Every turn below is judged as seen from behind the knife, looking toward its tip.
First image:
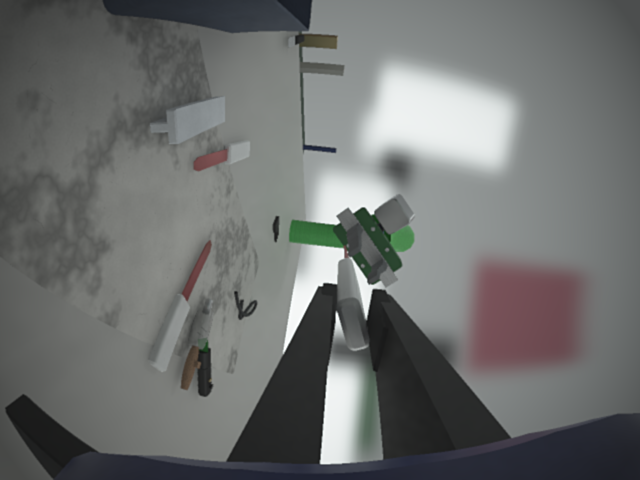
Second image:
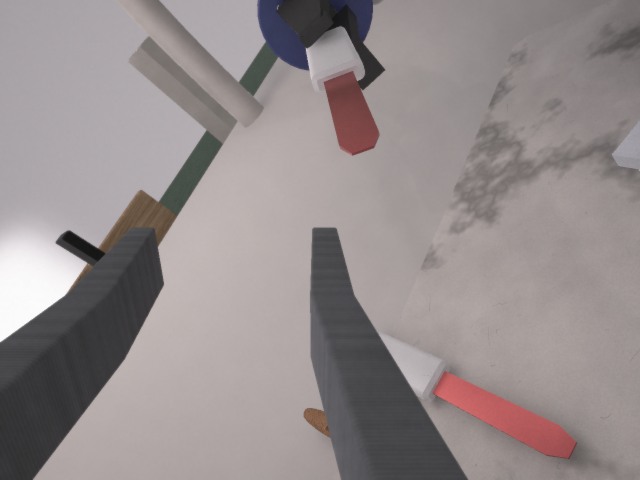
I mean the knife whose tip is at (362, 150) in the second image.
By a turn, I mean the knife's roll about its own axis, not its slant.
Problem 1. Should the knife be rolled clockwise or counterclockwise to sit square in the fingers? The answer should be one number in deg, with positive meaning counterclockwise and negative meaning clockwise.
-23
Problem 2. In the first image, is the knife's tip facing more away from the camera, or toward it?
Away
